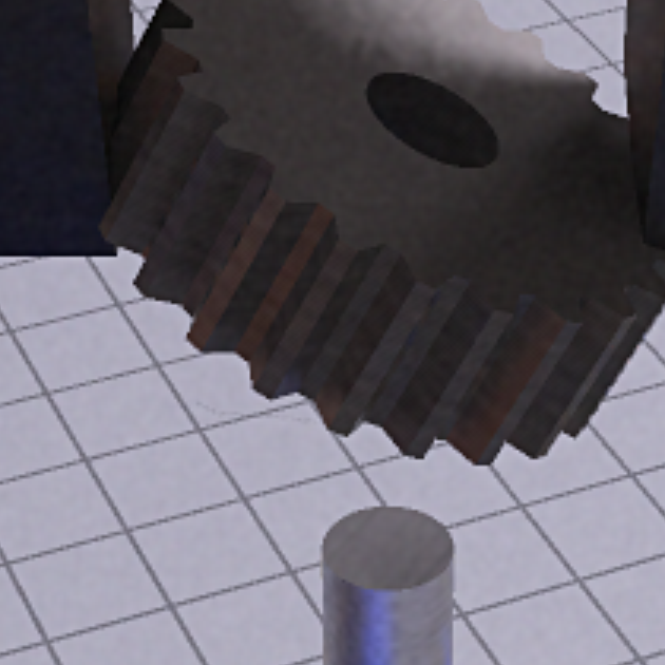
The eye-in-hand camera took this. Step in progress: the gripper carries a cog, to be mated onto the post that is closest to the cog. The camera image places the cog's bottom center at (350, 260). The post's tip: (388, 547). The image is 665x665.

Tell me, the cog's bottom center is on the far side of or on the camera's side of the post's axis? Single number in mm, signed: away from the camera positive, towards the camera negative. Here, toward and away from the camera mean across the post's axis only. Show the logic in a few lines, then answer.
Bottom at (350, 260), post at (388, 547)
Gap along the axis ≈ 15.3 mm
Pushed straight on, it lands at (352, 512)
Its miss has a component of 35.6 px away from the camera
Scale that way ≈ 12.68 px/mm
Offset = 35.6 / 12.68 = 2.8 mm
Answer: 2.8
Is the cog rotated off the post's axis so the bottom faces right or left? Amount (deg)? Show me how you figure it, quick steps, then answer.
Bottom at (350, 260)
10 mm back along its center line: (444, 100)
If it were straight, that would be at (349, 79)
The difference has a component of 94.7 px right
At about 21.63 px/mm, that's 94.7 / 21.63 = 4.4 mm
Its tail end leans asin(4.4 / 10) = 26° that way, so its bottom points left
Answer: 26° left
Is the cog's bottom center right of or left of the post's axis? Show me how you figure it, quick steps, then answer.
Bottom at (350, 260), post at (388, 547)
Gap along the axis ≈ 15.3 mm
Pushed straight on, it lands at (352, 512)
Its miss has a component of 35.6 px left
Scale that way ≈ 19.96 px/mm
Offset = 35.6 / 19.96 = 1.8 mm
Answer: Left
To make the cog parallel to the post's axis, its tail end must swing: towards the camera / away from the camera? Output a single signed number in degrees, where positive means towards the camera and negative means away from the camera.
-1
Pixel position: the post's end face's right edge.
(454, 547)
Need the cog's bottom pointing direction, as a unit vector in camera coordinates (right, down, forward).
[-0.44, 0.77, 0.47]
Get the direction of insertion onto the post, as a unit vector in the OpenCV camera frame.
[0.00, 0.86, 0.51]
